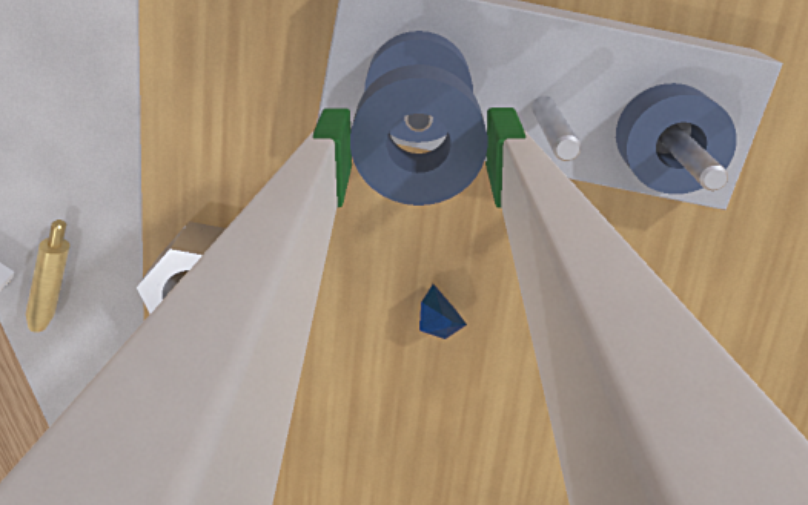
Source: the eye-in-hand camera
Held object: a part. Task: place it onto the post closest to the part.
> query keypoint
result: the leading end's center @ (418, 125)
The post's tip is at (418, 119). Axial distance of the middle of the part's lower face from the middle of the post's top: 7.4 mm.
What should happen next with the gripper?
It's lined up and straight, so guide it straight on.
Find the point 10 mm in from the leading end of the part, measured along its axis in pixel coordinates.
(418, 140)
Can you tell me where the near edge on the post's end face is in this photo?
(418, 109)
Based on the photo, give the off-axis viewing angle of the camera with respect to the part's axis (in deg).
21.7 degrees
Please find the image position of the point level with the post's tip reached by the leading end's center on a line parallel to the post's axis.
(418, 116)
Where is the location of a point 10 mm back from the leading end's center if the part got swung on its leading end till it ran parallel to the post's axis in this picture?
(418, 140)
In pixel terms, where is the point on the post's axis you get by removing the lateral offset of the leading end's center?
(418, 129)
